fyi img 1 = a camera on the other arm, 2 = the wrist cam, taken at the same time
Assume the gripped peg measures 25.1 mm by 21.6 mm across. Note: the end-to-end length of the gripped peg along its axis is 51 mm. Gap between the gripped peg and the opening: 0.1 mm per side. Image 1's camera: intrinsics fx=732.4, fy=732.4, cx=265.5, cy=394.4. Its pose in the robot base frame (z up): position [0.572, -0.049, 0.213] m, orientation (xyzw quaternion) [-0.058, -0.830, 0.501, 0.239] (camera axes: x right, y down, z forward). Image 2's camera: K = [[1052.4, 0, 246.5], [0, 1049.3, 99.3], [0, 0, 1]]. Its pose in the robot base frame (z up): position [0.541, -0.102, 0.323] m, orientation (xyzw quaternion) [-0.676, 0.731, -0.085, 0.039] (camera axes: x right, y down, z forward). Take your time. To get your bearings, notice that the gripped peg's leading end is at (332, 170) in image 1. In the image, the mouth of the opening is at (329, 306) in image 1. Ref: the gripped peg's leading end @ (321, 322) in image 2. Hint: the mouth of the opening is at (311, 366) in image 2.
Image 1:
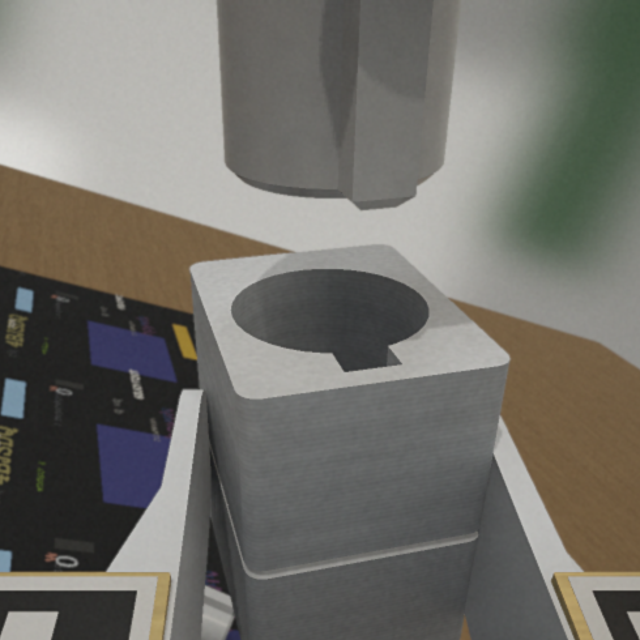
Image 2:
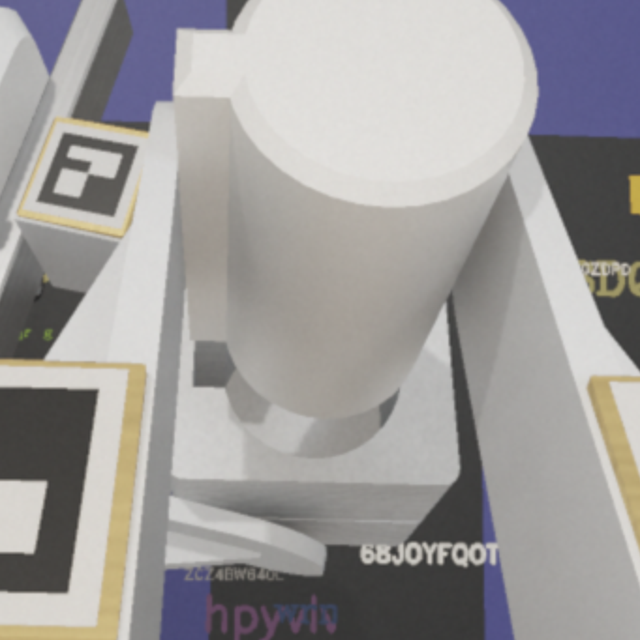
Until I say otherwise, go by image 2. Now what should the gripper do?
It's lined up and straight, so slide it straight in.
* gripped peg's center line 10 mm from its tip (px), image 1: (335, 61)
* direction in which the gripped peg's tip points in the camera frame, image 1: [0.02, 0.85, 0.53]
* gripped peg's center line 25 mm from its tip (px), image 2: (344, 223)
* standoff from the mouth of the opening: 15.0 mm
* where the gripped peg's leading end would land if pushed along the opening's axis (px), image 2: (311, 366)
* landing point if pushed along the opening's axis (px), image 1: (329, 306)
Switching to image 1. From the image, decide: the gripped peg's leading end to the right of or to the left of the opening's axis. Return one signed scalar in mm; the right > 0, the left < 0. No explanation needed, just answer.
0.0
